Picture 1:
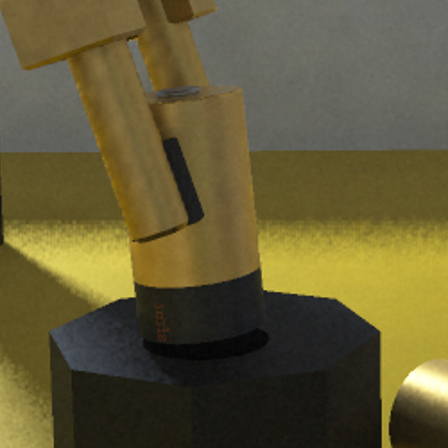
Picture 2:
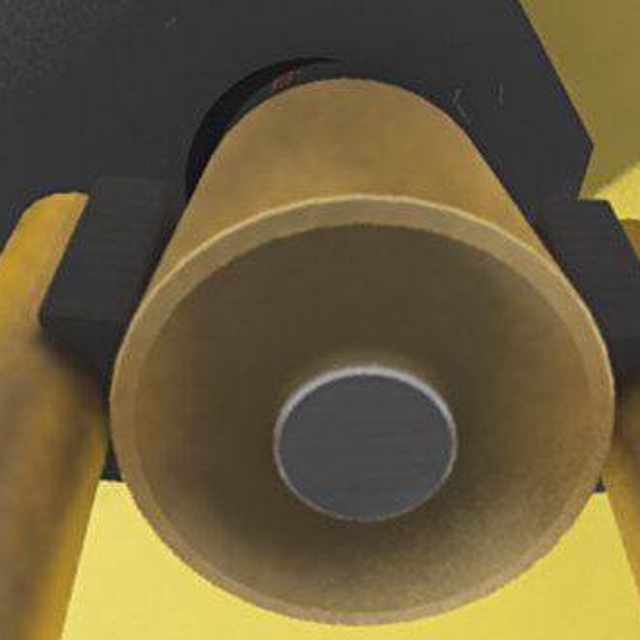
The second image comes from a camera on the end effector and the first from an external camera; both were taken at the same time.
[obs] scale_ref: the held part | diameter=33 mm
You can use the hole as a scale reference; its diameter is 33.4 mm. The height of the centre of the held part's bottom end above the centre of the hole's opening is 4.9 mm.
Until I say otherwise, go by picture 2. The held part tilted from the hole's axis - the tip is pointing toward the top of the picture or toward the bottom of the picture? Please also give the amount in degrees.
5° up

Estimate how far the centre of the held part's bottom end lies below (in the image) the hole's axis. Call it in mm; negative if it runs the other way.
0

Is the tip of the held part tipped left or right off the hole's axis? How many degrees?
0°
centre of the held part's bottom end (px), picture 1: (203, 326)
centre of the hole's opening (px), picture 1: (206, 339)
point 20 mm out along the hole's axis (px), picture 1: (204, 265)
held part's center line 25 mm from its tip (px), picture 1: (192, 232)
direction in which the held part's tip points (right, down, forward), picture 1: [0.10, 0.99, 0.11]
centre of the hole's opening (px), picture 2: (314, 187)
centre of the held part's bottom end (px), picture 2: (344, 192)
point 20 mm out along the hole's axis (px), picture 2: (313, 219)
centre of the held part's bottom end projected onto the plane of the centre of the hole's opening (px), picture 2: (343, 185)
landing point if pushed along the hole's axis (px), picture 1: (203, 344)
